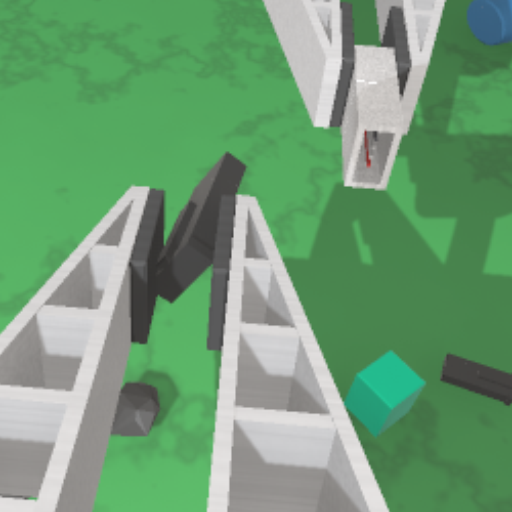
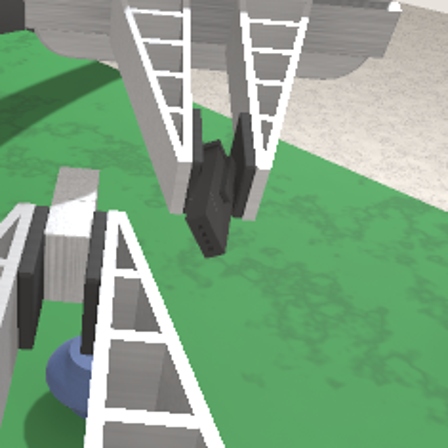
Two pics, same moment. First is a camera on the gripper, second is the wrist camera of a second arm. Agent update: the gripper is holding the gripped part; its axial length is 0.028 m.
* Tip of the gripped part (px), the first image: [220, 176]
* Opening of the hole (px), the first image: [372, 158]
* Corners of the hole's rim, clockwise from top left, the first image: [364, 130], [395, 133], [380, 184], [351, 181]
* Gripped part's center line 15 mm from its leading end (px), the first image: [199, 225]
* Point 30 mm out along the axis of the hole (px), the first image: [383, 290]
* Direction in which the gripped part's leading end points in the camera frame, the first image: [0.23, -0.66, 0.71]
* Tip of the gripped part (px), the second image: [205, 238]
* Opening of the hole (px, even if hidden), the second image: [78, 199]
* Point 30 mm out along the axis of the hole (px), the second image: [89, 135]
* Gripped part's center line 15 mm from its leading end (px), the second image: [213, 195]
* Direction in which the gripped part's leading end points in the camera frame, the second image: [-0.23, 0.67, -0.71]
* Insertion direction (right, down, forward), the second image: [-0.06, 0.59, -0.80]
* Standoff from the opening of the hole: 1 mm
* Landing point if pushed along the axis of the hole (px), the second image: [205, 239]
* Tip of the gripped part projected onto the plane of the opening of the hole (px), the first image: [220, 174]
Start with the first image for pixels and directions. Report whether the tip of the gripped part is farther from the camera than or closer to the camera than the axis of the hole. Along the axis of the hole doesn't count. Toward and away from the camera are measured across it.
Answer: Farther
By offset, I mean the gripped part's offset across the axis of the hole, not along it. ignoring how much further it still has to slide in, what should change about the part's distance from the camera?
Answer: make it closer
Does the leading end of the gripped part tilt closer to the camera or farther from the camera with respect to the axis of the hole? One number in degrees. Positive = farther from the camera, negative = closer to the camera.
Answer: 8.4
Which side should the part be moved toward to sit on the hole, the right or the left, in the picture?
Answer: right
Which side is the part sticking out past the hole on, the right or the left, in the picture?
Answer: left
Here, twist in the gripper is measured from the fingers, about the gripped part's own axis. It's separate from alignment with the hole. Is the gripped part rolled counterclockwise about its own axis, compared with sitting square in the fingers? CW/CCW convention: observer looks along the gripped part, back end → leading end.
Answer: No
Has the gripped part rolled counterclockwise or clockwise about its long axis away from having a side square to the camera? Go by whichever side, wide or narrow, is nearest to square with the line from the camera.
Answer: Clockwise
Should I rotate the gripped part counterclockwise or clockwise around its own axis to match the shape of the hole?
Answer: Counterclockwise
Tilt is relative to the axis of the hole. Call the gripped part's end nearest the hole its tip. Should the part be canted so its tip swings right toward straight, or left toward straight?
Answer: Left
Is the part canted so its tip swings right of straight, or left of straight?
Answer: Right
